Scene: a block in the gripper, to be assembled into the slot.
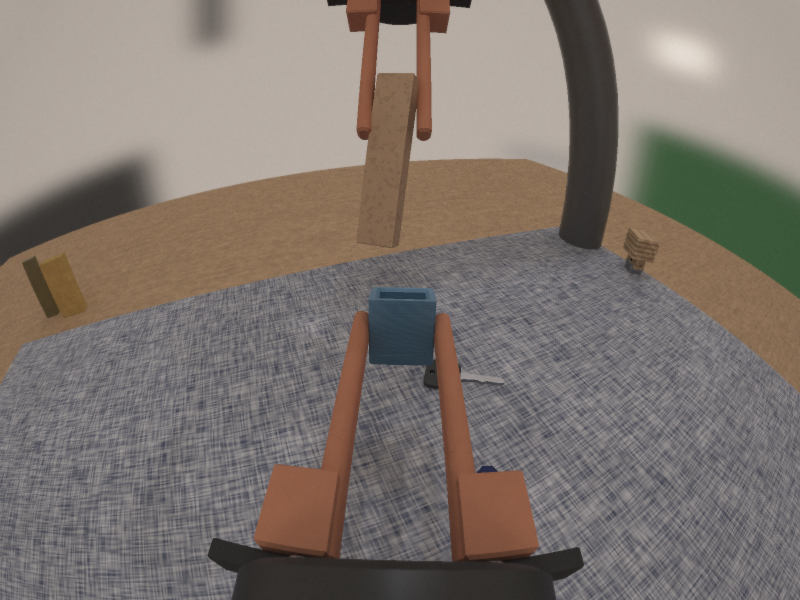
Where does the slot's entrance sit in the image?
[402, 293]

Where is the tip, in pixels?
[377, 244]

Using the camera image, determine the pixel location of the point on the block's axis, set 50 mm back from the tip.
[389, 145]

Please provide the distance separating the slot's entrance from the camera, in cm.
14.6 cm

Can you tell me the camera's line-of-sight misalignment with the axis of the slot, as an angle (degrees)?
74.1 degrees

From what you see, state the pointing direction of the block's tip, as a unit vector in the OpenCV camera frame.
[-0.12, 0.95, 0.29]

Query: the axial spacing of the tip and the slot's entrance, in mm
17.6 mm

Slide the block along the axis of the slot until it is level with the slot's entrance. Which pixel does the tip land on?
[377, 278]

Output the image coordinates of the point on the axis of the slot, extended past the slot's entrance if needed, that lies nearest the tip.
[403, 253]

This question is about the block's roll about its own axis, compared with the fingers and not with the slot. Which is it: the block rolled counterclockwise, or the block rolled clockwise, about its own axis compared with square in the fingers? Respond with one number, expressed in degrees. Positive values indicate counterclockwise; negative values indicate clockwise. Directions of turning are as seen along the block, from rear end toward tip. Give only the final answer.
-16.3

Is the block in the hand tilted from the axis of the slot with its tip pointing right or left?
left

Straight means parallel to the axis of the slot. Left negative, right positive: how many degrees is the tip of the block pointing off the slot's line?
-5.8°

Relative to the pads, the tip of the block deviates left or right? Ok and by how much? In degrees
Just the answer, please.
left, 5.8 degrees

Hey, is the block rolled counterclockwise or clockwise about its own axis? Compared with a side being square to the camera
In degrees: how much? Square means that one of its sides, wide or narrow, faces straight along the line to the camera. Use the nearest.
clockwise, 19.2 degrees

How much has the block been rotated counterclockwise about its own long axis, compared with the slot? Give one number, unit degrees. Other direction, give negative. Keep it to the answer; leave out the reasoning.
-15.6

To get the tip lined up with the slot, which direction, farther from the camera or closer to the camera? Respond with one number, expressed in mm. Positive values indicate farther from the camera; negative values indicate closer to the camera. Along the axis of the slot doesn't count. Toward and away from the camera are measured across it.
-27.2

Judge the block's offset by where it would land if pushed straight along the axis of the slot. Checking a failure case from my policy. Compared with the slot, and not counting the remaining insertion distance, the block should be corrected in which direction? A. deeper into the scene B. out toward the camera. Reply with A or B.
B
